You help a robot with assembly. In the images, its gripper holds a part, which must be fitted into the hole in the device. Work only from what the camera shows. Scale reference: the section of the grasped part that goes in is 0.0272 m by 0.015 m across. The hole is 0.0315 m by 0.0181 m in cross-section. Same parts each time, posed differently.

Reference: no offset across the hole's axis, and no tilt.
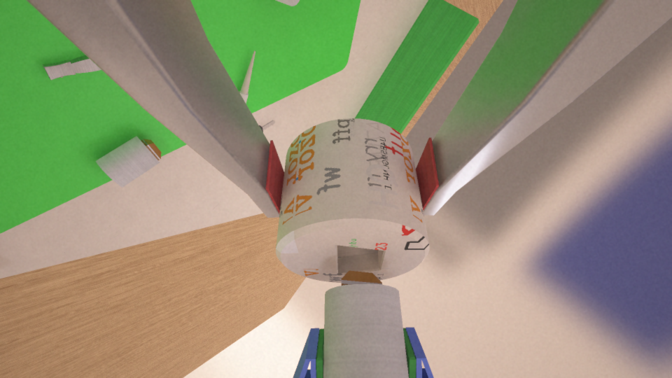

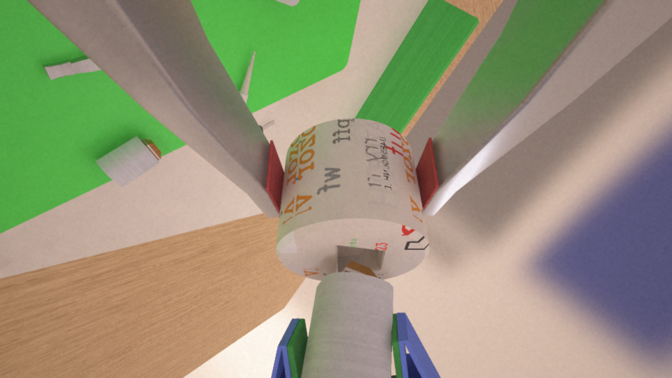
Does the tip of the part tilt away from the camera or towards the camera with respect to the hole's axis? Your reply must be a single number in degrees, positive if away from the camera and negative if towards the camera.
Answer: 2
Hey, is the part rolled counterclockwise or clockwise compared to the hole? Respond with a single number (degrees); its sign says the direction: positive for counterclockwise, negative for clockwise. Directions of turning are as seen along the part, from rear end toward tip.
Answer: -17
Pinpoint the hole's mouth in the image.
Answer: (359, 261)
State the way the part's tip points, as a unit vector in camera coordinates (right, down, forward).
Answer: [0.13, -0.80, 0.59]

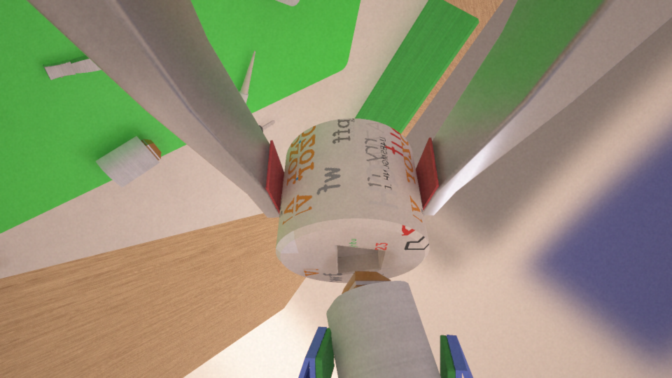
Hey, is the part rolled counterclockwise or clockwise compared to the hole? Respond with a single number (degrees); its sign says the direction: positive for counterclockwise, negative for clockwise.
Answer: -15
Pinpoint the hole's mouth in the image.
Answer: (359, 261)
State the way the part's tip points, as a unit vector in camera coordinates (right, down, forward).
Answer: [-0.21, -0.80, 0.57]

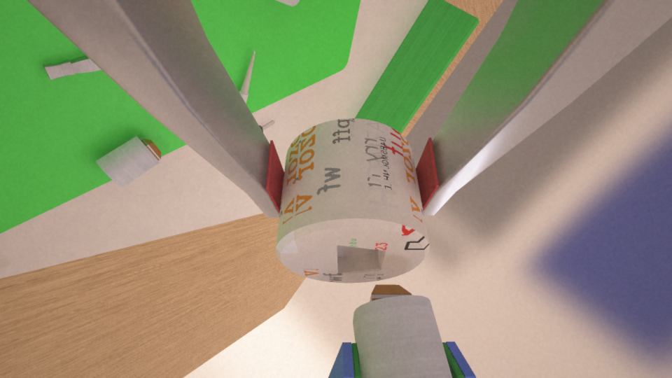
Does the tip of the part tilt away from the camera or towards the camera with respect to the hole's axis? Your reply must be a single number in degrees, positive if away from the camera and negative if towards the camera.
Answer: 3
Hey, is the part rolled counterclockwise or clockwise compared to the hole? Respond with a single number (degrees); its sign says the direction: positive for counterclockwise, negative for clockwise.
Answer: -1
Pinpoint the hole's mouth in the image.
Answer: (359, 261)
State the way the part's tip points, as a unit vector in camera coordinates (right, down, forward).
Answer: [-0.11, -0.78, 0.62]

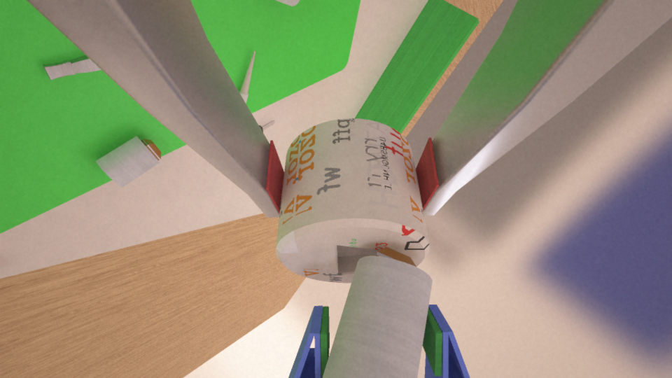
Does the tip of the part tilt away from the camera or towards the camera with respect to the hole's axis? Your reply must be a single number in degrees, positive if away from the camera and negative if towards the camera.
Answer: 3
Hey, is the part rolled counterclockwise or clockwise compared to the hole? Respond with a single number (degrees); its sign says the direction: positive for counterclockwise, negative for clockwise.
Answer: 0
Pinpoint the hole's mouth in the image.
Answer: (359, 261)
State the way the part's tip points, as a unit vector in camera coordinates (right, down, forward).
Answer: [0.31, -0.78, 0.55]
